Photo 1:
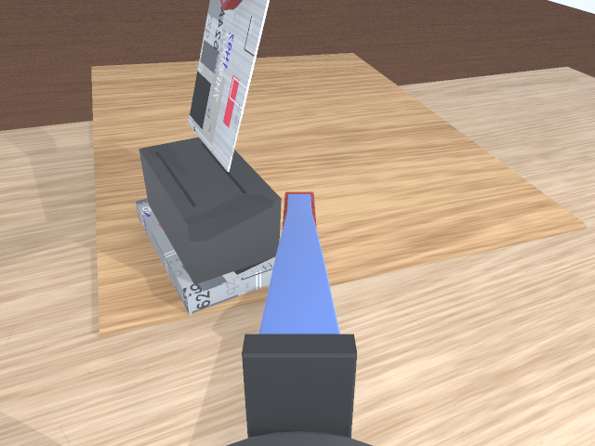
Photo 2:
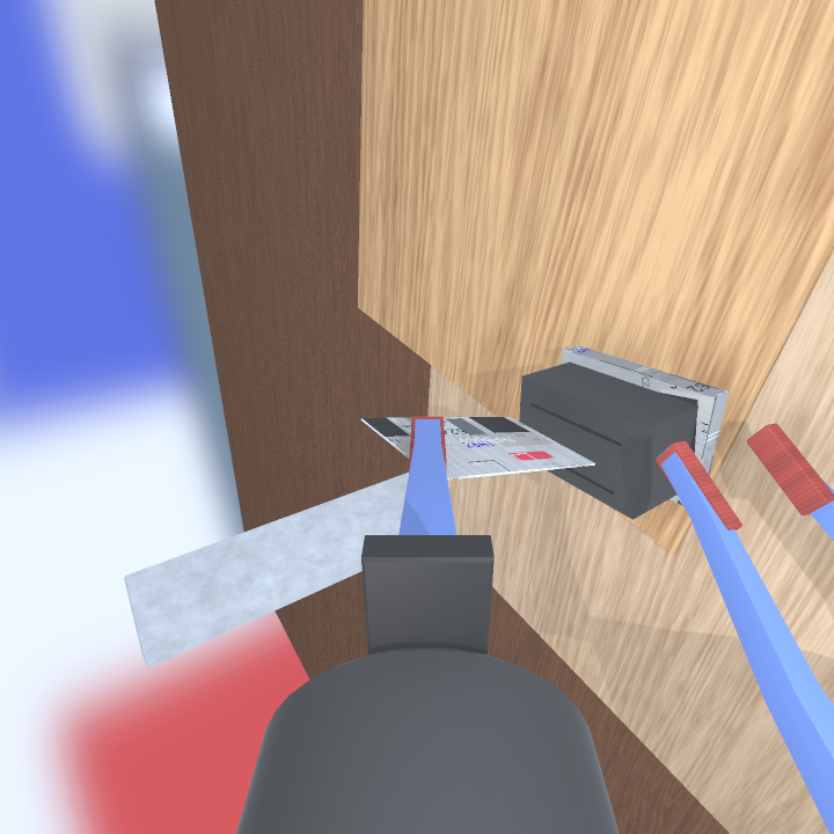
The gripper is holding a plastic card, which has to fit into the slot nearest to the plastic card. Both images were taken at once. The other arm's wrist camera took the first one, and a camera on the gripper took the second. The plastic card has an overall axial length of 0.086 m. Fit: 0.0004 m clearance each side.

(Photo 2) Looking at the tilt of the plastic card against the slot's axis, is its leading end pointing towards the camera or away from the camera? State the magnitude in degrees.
9° away

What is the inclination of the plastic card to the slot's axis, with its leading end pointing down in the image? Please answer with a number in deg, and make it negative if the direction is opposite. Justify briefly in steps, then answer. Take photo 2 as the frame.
Leading end at (549, 438)
50 mm back along its center line: (468, 442)
If it were straight, that would be at (464, 471)
The difference has a component of 25.6 px up in the image
At about 2.43 px/mm, that's 25.6 / 2.43 = 10.5 mm
Its rear end leans asin(10.5 / 50) = 12° that way, so its leading end points down in the image
Final answer: 12

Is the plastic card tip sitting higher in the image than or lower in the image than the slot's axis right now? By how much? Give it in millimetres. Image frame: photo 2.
3.3 mm lower

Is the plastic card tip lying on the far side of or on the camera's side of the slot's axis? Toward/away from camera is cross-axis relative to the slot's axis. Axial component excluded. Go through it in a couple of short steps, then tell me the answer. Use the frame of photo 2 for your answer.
Photo 2: leading end at (549, 438), slot at (571, 422)
Photo 1: leading end at (206, 146), slot at (221, 165)
Let g be the gap along the axis, d the offset away from photo 2's camera, and s the offset downward in photo 2
s ≈ 3.3 mm
In photo 2 it looks 12.1 mm out along the axis: 0.71 g + 0.7 d - 0.01 s = 12.1
In photo 1 it looks -6.7 mm across the axis (right is positive): -0.86 d - 0.51 s = -6.7
Solving: g = 11.3 mm, d = 5.8 mm
Final answer: far side

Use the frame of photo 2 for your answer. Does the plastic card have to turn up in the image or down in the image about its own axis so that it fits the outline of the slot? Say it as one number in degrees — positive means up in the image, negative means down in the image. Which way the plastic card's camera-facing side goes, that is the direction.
2
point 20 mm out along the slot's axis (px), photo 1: (219, 129)
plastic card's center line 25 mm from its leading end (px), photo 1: (216, 96)
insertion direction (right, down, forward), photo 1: [-0.06, 0.79, 0.61]
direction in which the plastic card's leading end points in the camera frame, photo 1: [-0.28, 0.83, 0.47]
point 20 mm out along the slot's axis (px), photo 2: (541, 434)
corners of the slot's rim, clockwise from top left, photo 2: (531, 402), (619, 442), (619, 446), (530, 405)
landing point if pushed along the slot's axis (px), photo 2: (566, 432)
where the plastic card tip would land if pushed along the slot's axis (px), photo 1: (208, 166)
